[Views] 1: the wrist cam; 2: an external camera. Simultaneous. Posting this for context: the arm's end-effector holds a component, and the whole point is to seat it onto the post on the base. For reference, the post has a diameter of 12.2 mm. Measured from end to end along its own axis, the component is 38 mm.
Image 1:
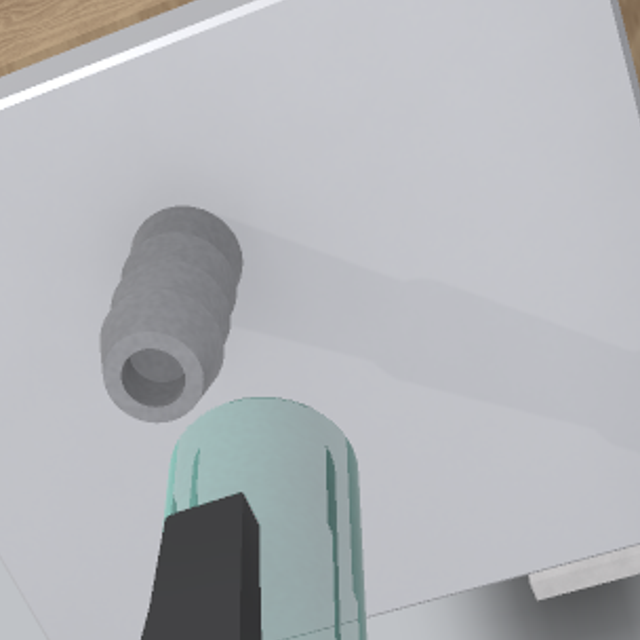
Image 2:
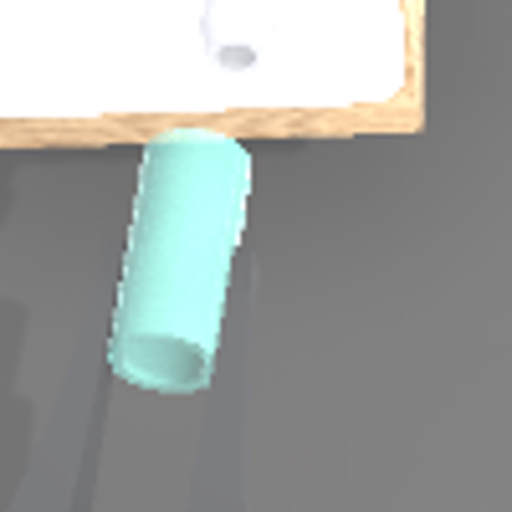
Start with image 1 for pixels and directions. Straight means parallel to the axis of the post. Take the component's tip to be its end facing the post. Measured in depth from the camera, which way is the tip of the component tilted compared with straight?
Toward the camera
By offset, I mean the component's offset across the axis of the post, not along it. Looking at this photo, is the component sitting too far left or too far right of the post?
It's sitting too far right.
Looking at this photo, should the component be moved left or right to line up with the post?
It should be moved left.
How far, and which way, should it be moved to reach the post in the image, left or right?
11.7 mm left
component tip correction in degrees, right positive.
4
